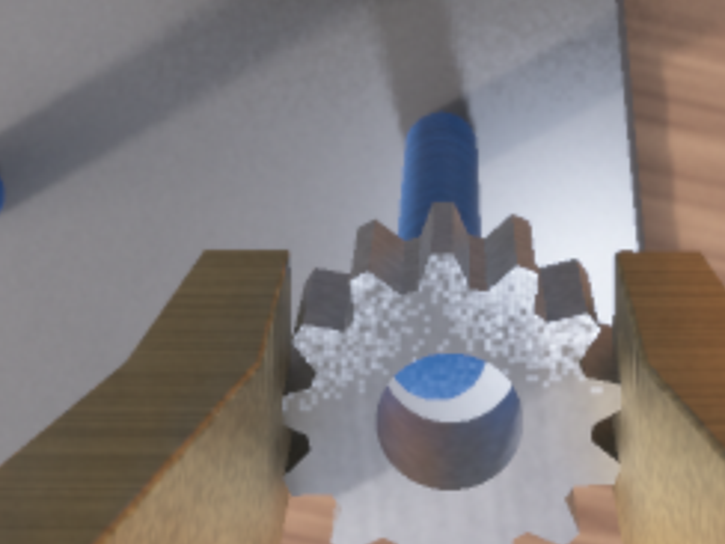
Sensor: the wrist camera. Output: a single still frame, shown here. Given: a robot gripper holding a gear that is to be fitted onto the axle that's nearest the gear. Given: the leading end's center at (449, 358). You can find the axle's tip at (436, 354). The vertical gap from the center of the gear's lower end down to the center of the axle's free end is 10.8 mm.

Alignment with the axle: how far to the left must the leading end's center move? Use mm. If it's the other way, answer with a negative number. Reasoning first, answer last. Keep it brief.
Leading end at (449, 358), axle at (436, 354)
Gap along the axis ≈ 10.8 mm
Pushed straight on, it lands at (450, 296)
Its miss has a component of 12.6 px to the right
Scale that way ≈ 13.68 px/mm
Offset = 12.6 / 13.68 = 0.9 mm
Answer: 0.9
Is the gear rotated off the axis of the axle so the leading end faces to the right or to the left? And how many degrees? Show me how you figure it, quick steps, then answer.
Leading end at (449, 358)
10 mm back along its center line: (449, 427)
If it were straight, that would be at (449, 427)
The difference has a component of 0.0 px to the left
At about 16.32 px/mm, that's 0.0 / 16.32 = 0.0 mm
Its back end leans asin(0.0 / 10) = 0° that way
Answer: 0°
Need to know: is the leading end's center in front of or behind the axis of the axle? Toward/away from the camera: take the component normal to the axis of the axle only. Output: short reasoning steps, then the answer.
Leading end at (449, 358), axle at (436, 354)
Gap along the axis ≈ 10.8 mm
Pushed straight on, it lands at (450, 296)
Its miss has a component of 57.7 px toward the viewer
Scale that way ≈ 12.86 px/mm
Offset = 57.7 / 12.86 = 4.5 mm
Answer: In front
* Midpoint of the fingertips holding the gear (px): (451, 365)
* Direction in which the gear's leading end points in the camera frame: [0.00, -0.19, 0.98]
